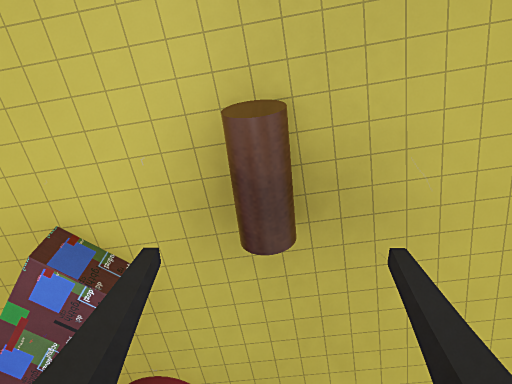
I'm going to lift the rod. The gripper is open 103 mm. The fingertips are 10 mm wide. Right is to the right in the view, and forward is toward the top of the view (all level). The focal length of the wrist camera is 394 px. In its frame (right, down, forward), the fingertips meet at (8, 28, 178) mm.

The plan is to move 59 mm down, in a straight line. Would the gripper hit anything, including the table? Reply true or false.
false

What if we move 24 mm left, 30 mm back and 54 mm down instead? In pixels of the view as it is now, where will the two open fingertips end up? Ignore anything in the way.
(148, 241) and (317, 241)

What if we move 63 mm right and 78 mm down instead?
(290, 182) and (457, 182)

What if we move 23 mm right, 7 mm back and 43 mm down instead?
(221, 219) and (407, 219)

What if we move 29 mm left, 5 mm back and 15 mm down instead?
(110, 243) and (317, 244)

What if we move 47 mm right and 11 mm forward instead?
(262, 236) and (502, 237)

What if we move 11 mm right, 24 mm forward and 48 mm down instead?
(197, 165) and (392, 163)

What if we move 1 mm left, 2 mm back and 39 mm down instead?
(175, 215) and (366, 215)

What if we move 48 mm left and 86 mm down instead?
(120, 175) and (277, 174)
